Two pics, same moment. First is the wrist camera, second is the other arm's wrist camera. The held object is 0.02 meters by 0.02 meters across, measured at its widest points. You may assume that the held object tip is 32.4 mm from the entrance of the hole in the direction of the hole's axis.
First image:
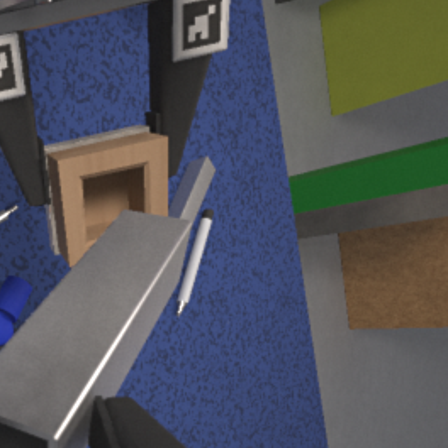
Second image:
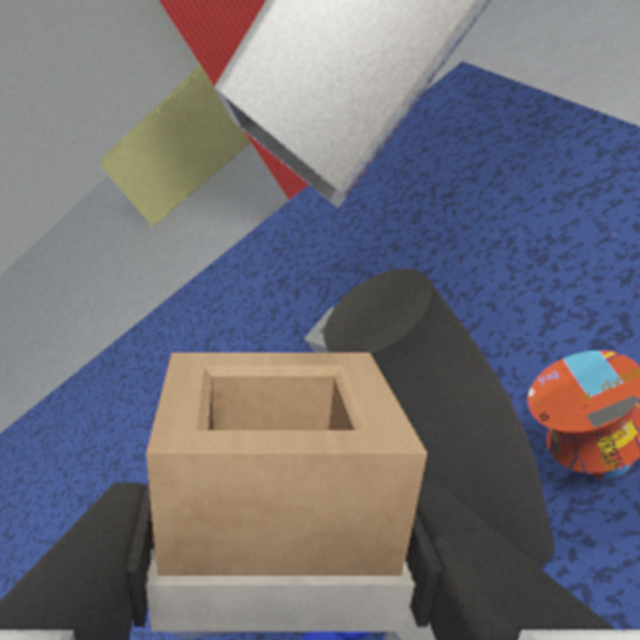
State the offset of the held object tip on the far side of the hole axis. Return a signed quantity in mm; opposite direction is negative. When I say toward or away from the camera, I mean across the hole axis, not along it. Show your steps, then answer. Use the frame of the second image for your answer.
The second image: tip at (283, 155), hole at (277, 394)
The first image: tip at (150, 247), hole at (115, 205)
Let g be the gap along the axis, d the offset away from the second image's camera, and s the offset to the right in the second image
s ≈ -0.5 mm
In the second image it looks 31.9 mm out along the axis: 0.91 g + 0.41 d = 31.9
In the first image it looks 4.2 mm across the axis (down is positive): 0.79 d + 0.61 s = 4.2
Solving: g = 32.5 mm, d = 5.7 mm
So: +5.7

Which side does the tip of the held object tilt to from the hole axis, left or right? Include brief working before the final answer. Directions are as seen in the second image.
Tip at (283, 155)
10 mm back along its center line: (332, 83)
If it were straight, that would be at (287, 63)
The difference has a component of 46.2 px right
At about 7.97 px/mm, that's 46.2 / 7.97 = 5.8 mm
Its tail end leans asin(5.8 / 10) = 35° that way, so its tip points left
So: left

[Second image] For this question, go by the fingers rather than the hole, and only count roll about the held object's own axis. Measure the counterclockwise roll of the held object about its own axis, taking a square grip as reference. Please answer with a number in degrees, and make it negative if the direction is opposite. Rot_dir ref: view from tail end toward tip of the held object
+3

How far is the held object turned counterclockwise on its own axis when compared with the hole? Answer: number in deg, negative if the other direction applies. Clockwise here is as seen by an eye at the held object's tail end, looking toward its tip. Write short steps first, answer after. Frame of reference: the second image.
Across its tip, its midline runs from (224, 105) to (341, 203)
Matched to the hole, that would run from (223, 102) to (340, 203)
So it's rolled about 11° clockwise
So: -11

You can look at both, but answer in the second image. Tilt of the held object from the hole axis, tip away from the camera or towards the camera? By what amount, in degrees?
towards, 9 degrees

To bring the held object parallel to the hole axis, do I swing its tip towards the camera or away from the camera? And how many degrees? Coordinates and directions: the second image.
away, 9 degrees
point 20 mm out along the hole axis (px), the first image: (135, 218)
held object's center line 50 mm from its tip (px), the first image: (85, 341)
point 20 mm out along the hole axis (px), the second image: (283, 260)
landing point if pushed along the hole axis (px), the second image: (274, 380)
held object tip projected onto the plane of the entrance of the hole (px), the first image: (117, 222)
